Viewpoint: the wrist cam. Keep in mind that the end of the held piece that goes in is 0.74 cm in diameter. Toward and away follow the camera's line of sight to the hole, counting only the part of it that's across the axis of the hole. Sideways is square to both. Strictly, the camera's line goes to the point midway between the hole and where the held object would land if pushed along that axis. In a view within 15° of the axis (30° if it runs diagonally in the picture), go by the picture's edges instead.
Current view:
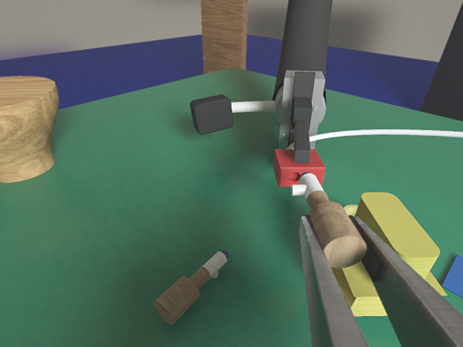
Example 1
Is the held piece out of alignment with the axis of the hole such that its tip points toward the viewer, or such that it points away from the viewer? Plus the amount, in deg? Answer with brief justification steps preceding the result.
If it were straight, the held piece would be seen about 33° from end-on
It's seen about 34° from end-on
Its rear end leans 34 - 33 = 1° away from the viewer, so its tip points toward the viewer
So: toward, 1 degree

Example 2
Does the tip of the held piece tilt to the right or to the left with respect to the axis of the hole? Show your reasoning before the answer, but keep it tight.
Tip at (305, 176)
50 mm back along its center line: (332, 228)
If it were straight, that would be at (328, 228)
The difference has a component of 3.6 px to the right
At about 2.14 px/mm, that's 3.6 / 2.14 = 1.7 mm
Its rear end leans asin(1.7 / 50) = 2° that way, so its tip points to the left
So: left

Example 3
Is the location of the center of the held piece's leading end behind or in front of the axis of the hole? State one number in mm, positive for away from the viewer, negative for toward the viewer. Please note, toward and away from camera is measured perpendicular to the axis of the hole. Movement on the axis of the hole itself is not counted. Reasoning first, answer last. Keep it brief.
Tip at (305, 176), hole at (294, 177)
Gap along the axis ≈ 24.5 mm
Pushed straight in, it lands at (298, 159)
Its miss has a component of 15.4 px toward the viewer
Scale that way ≈ 1.19 px/mm
Offset = 15.4 / 1.19 = 12.9 mm
So: -12.9

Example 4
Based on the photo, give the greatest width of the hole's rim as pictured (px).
12 px

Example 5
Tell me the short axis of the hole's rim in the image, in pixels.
10 px

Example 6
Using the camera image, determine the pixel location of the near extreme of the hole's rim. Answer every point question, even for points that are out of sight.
(292, 172)

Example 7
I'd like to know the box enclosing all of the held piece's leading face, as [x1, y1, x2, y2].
[299, 171, 311, 181]

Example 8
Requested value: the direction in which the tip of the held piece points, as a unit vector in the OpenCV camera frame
[-0.03, -0.49, 0.87]

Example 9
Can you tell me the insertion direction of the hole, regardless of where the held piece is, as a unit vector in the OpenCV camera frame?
[0.01, -0.49, 0.87]

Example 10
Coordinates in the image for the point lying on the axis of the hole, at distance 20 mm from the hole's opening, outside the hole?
(300, 192)

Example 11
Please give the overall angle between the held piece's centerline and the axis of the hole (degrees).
2 degrees
